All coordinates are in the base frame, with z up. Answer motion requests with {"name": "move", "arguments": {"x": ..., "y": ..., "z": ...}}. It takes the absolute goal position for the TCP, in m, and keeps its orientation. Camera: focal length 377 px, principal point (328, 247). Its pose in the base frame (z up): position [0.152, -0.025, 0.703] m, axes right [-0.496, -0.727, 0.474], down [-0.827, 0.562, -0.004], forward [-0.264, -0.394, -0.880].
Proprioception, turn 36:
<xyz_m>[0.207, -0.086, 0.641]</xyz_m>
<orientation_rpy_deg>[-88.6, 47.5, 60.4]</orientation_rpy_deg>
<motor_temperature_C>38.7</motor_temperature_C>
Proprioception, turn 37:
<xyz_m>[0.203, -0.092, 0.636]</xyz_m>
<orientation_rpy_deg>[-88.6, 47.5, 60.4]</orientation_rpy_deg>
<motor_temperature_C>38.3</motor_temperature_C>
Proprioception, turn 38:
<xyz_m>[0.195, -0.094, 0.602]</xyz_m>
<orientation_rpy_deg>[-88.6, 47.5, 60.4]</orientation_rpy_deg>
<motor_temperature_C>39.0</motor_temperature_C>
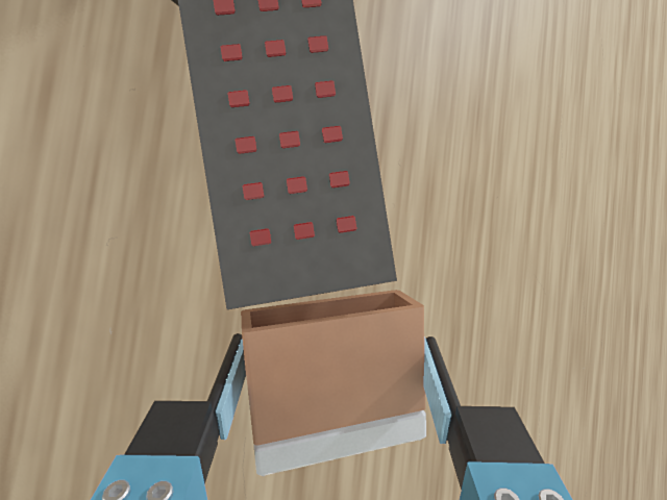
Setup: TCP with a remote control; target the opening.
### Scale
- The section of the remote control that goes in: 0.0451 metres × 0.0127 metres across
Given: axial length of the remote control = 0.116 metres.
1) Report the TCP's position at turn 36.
[0.207, -0.086, 0.641]

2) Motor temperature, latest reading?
39.0 C

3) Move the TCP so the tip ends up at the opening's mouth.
{"name": "move", "arguments": {"x": 0.186, "y": -0.097, "z": 0.599}}
